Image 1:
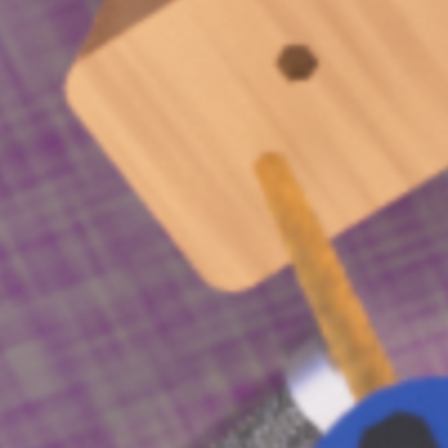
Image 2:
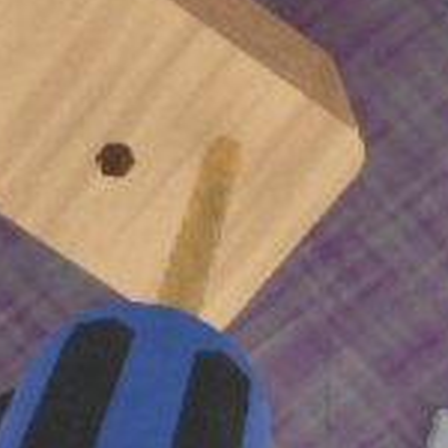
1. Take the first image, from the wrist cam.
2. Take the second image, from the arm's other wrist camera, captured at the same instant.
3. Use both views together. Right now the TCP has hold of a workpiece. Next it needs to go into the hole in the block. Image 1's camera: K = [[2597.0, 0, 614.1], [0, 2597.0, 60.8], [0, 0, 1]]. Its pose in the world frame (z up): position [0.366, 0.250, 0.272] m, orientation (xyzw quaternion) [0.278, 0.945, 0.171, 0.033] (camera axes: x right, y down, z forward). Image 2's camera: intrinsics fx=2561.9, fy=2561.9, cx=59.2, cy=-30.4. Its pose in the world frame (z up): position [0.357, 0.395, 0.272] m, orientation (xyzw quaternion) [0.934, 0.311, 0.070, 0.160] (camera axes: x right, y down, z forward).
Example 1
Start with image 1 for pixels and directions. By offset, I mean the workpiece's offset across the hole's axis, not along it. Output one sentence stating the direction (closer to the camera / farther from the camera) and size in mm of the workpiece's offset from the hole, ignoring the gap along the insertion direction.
The workpiece is 11.7 mm farther from the camera.

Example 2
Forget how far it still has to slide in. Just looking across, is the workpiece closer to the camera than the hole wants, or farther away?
farther away

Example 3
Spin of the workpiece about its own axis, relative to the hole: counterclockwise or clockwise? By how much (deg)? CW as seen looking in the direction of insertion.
Clockwise, 16 degrees

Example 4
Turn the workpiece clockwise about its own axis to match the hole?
No

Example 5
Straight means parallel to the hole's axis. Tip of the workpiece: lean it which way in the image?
Right

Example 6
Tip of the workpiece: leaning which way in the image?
Left

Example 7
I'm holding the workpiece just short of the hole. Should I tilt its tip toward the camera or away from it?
Toward the camera.

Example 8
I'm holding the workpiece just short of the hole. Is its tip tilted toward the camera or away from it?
Away from the camera.
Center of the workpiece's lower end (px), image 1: (270, 167)
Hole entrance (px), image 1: (297, 63)
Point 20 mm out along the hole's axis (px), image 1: (279, 135)
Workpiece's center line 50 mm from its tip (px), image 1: (348, 331)
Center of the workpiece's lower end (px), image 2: (224, 152)
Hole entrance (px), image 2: (115, 160)
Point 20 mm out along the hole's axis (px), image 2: (126, 242)
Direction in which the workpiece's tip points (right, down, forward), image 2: [0.14, -0.17, 0.98]
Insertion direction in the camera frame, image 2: [-0.03, -0.34, 0.94]
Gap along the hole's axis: 0.5 mm
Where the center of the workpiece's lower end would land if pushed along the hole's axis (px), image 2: (224, 150)
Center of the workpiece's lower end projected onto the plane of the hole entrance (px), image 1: (270, 165)

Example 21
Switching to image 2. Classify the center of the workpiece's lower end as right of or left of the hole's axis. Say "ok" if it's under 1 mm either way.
Right
